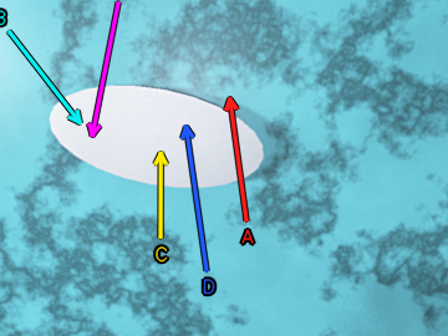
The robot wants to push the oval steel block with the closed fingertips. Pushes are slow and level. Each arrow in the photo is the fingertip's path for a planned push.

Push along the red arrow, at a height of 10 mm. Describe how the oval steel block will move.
It slides, and turns counterclockwise by about 40° (seen from above).
